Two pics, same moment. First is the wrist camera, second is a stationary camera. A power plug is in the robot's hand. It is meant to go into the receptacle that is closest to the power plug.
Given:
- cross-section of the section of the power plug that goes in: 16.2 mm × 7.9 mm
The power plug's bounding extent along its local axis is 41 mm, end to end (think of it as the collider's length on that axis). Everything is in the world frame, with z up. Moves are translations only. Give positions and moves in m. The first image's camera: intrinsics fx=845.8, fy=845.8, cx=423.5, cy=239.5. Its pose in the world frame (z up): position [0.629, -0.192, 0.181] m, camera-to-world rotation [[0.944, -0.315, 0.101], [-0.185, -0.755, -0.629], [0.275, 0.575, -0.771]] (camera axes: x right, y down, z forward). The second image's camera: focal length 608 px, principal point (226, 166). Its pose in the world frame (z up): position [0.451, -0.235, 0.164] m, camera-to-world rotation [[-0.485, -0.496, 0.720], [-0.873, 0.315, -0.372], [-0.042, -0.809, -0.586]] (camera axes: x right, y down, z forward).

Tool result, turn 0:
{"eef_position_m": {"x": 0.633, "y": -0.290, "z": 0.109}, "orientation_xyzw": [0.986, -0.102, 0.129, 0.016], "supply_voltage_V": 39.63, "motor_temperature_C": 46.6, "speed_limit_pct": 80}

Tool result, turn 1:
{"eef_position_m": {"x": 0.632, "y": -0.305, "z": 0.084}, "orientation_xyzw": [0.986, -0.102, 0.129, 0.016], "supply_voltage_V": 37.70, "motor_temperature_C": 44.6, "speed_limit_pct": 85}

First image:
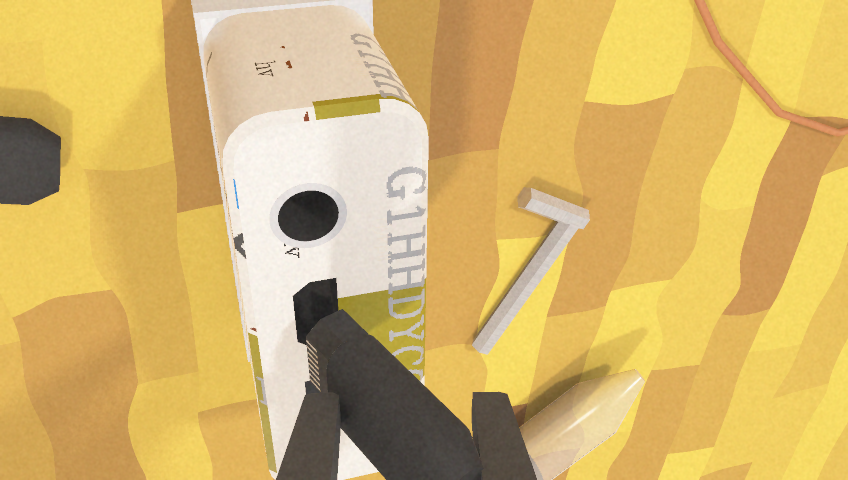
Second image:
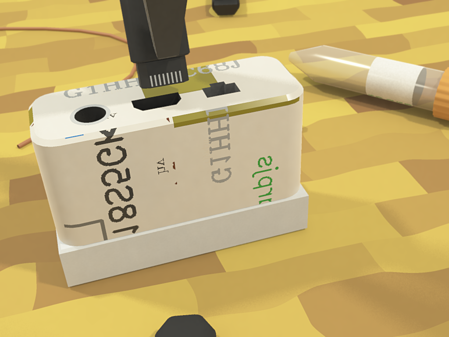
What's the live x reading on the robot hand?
0.632
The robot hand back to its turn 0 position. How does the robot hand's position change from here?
{"x": 0.001, "y": 0.015, "z": 0.025}
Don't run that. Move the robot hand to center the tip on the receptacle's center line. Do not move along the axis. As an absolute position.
{"x": 0.632, "y": -0.302, "z": 0.084}
